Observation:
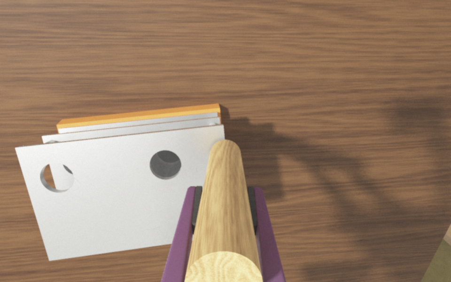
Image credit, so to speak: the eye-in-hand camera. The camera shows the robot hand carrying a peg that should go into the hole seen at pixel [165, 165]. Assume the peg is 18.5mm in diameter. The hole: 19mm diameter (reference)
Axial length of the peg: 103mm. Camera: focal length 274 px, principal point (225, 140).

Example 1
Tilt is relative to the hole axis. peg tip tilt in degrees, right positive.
6
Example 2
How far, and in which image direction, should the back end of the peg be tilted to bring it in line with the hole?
6° to the right
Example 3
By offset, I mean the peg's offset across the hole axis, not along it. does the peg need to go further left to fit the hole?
yes
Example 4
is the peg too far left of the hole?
no
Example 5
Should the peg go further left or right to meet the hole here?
left
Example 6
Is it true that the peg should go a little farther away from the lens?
Yes
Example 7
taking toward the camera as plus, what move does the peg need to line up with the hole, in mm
-7.9 mm
